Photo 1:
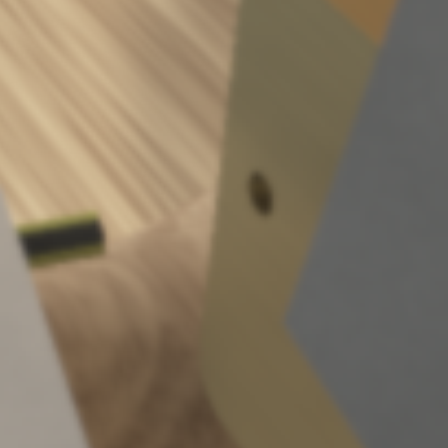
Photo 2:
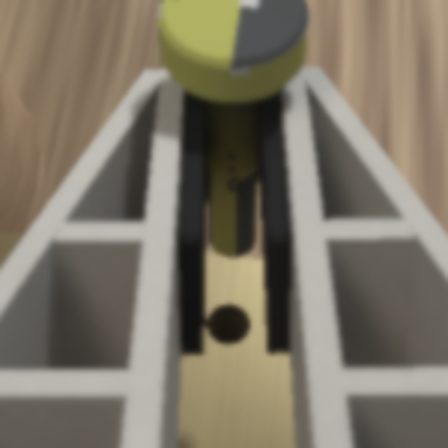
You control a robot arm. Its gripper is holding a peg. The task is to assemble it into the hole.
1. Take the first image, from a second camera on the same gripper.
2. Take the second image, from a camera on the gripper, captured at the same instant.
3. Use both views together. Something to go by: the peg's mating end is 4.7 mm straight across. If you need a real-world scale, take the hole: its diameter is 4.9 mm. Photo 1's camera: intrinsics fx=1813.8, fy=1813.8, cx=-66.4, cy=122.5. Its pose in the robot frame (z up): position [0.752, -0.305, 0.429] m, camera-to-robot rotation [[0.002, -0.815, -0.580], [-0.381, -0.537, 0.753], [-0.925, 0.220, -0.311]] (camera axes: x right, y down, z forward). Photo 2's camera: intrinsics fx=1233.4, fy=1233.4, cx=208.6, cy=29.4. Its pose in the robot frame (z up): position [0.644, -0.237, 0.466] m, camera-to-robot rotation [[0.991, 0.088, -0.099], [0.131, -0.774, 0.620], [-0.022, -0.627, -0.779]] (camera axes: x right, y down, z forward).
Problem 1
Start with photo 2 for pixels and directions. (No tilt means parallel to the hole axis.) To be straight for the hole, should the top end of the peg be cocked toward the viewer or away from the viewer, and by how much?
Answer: Toward the viewer, 6°

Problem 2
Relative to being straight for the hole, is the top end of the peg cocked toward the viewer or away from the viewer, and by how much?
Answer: Away from the viewer, 6°

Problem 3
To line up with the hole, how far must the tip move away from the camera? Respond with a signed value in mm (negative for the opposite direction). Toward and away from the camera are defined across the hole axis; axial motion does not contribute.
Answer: 0.1
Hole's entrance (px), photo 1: (260, 194)
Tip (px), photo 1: (97, 233)
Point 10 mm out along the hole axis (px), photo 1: (176, 216)
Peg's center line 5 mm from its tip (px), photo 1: (51, 242)
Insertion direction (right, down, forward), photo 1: [0.92, -0.22, 0.31]
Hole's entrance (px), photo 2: (228, 324)
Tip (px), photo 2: (232, 238)
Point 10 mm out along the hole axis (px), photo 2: (227, 281)
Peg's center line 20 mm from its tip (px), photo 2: (233, 102)
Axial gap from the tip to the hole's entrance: 19.2 mm
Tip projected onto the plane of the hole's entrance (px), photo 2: (233, 324)
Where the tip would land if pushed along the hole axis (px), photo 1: (261, 189)
